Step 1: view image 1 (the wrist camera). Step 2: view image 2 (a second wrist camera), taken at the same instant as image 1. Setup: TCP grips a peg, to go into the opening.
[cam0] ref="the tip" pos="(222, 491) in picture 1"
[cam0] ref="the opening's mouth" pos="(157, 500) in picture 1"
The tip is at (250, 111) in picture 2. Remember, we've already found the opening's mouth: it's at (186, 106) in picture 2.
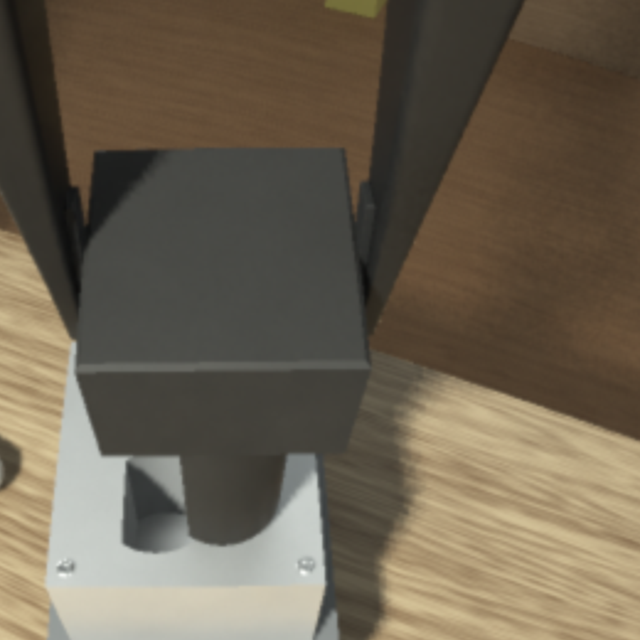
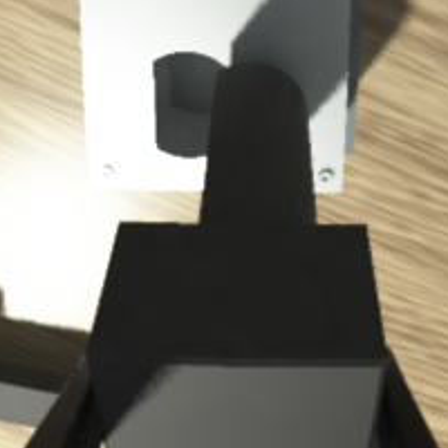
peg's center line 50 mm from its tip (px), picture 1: (221, 420)
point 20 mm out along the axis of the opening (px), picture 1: (152, 465)
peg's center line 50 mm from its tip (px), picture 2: (246, 213)
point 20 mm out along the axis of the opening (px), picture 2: (179, 130)
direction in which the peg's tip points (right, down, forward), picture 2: [0.02, -0.42, 0.91]
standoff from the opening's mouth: 4 mm
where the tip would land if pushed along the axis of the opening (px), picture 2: (250, 106)
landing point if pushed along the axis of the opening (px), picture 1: (222, 499)

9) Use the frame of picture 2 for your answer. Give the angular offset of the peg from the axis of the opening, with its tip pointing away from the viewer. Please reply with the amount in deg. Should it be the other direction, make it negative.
-9.1

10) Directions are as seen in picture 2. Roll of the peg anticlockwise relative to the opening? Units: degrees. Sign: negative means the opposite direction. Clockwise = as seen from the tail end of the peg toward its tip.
0.0

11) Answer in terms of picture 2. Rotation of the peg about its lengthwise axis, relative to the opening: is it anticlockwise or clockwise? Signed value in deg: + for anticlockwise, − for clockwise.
0.0

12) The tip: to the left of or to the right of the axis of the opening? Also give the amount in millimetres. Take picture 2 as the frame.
right, 19 mm

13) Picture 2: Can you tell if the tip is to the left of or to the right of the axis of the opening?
right

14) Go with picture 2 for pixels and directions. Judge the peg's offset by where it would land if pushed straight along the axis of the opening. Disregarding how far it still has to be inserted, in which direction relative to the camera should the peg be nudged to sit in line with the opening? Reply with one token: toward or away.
away

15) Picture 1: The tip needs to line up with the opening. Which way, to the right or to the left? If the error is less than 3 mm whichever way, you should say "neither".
left

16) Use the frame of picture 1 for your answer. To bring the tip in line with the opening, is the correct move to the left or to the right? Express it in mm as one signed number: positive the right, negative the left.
-19
